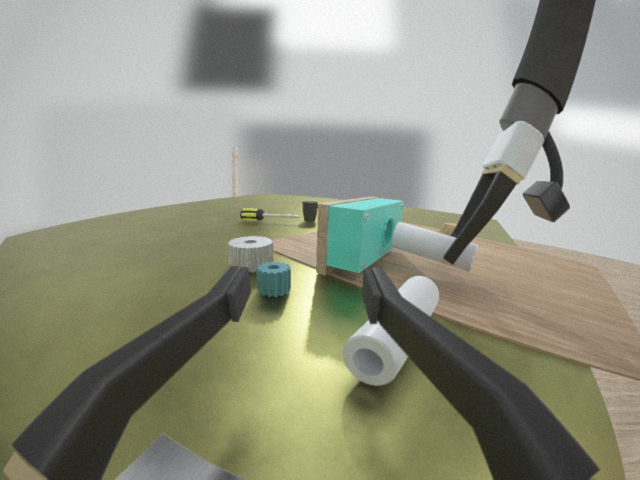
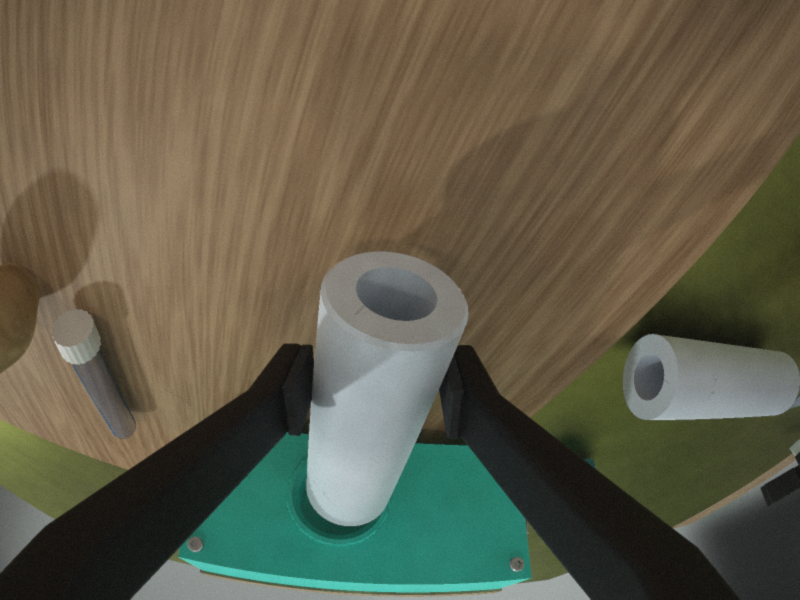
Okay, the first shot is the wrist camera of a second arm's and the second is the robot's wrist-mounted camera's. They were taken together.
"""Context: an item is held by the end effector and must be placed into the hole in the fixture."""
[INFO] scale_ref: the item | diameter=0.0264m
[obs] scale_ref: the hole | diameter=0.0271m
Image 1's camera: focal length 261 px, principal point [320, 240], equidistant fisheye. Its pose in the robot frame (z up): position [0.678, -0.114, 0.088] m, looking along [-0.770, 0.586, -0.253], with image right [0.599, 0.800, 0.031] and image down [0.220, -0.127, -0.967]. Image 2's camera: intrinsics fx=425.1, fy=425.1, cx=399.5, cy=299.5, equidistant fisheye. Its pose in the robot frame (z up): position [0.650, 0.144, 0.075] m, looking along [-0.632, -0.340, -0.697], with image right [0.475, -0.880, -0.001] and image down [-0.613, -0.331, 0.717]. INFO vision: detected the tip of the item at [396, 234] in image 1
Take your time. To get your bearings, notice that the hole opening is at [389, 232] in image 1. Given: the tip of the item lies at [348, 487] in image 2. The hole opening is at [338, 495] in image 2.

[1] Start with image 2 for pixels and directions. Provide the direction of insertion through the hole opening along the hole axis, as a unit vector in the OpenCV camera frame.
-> [-0.15, 0.69, 0.71]

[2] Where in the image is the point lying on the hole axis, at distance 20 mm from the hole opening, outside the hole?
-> [340, 475]

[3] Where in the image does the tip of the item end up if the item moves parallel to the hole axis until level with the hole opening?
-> [347, 495]

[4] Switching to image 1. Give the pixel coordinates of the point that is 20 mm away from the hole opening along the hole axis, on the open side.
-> [408, 236]

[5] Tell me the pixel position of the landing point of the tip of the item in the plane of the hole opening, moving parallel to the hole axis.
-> [388, 233]

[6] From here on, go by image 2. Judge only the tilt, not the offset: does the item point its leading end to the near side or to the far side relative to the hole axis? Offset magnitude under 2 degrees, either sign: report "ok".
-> Near side

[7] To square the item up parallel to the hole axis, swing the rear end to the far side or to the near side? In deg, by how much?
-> 6 degrees to the near side

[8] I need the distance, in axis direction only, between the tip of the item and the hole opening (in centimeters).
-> 0.9

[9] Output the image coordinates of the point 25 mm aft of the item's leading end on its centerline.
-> [357, 450]

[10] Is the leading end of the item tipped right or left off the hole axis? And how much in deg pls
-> 2 degrees left

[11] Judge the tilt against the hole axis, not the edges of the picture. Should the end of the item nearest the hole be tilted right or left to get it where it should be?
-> right

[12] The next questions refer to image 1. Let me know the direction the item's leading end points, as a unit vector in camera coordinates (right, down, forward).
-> [-0.80, -0.27, 0.54]

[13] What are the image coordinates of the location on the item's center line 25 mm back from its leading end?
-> [420, 241]

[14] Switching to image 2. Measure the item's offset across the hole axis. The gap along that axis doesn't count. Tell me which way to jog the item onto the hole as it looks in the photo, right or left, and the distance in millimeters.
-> Left, 3 millimeters

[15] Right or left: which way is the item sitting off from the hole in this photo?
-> right
